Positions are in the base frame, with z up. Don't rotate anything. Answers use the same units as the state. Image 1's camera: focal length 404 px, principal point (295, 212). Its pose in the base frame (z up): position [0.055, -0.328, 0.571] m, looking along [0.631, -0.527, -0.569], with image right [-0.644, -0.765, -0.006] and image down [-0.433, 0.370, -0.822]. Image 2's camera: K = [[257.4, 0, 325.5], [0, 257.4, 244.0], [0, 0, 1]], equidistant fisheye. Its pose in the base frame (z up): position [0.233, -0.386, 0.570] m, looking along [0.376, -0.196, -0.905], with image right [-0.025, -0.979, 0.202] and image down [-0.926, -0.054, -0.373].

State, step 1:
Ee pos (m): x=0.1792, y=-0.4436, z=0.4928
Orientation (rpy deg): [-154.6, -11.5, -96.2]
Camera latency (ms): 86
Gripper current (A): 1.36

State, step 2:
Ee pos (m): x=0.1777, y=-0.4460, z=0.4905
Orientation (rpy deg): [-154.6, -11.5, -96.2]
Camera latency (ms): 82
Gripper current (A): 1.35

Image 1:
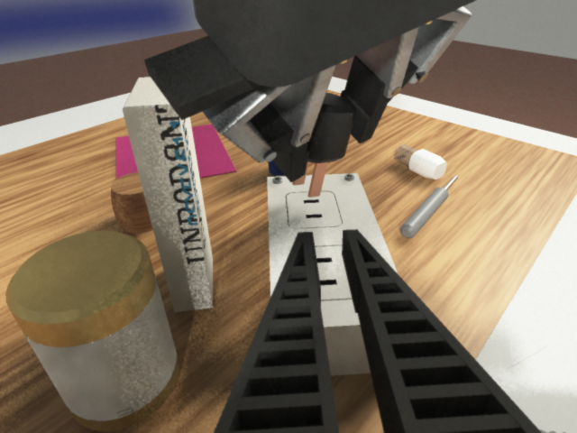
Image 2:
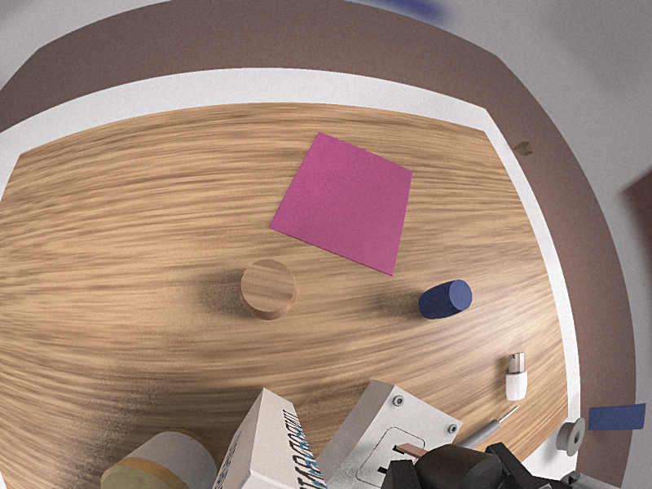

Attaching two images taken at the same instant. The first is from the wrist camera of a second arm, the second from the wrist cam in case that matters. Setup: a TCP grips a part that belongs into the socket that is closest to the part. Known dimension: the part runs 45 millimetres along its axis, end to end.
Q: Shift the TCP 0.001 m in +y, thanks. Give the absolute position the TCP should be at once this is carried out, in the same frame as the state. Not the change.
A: x=0.1777, y=-0.4450, z=0.4905

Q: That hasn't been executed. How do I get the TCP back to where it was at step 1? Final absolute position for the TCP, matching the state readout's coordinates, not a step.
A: x=0.1792, y=-0.4436, z=0.4928
